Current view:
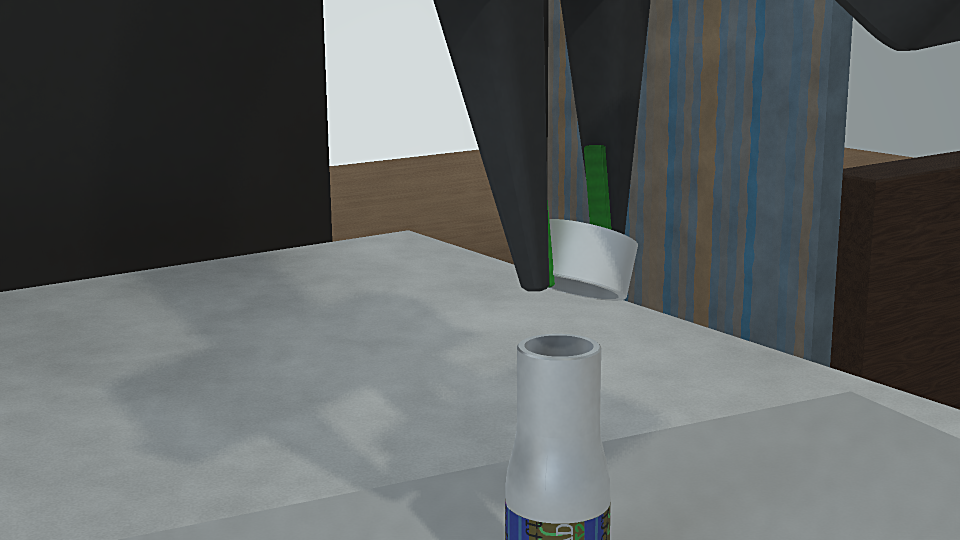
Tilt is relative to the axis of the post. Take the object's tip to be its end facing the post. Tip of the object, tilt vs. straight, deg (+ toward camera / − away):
24°
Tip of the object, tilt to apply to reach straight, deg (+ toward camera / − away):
-24°
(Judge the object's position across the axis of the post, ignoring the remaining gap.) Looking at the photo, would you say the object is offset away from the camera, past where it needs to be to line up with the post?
No
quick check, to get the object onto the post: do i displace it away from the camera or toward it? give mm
away from the camera, 1.7 mm
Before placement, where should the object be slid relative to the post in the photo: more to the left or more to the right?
It should be slid more to the left.
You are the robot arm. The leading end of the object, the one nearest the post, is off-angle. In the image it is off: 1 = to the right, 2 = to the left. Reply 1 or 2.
2
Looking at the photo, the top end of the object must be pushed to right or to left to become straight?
left
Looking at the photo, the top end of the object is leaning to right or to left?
right
